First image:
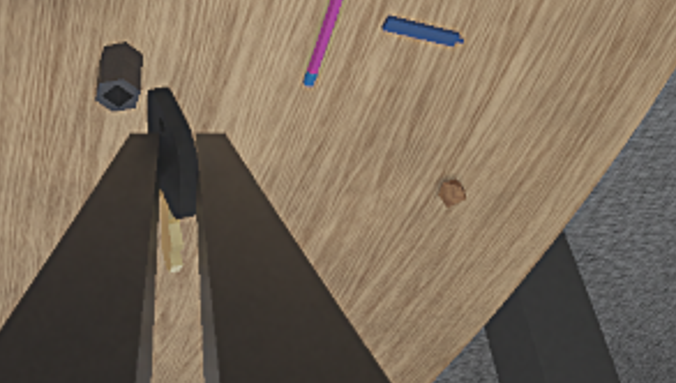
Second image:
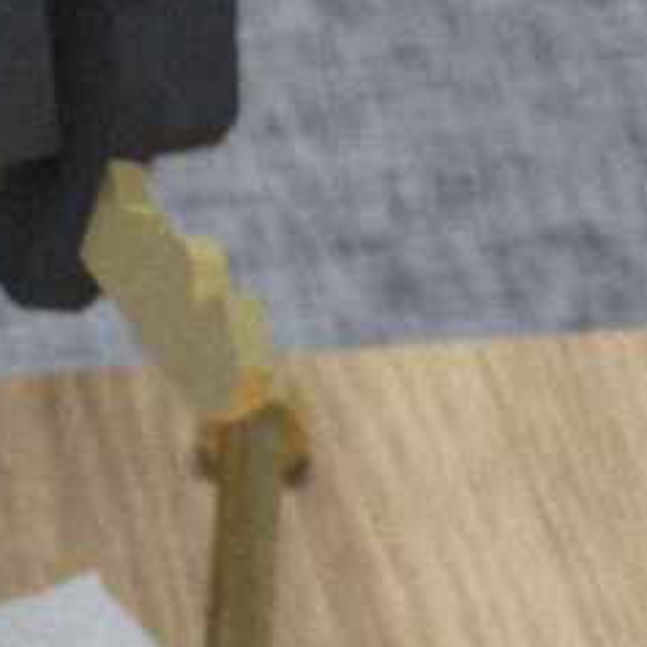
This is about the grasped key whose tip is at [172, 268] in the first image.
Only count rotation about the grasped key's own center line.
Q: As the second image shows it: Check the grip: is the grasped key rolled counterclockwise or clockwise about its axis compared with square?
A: clockwise
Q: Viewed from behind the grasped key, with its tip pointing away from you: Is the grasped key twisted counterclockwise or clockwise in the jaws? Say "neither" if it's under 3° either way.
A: counterclockwise
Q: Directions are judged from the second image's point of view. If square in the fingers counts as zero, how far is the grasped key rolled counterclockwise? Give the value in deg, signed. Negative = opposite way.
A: -17
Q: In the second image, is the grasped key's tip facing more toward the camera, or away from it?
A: toward
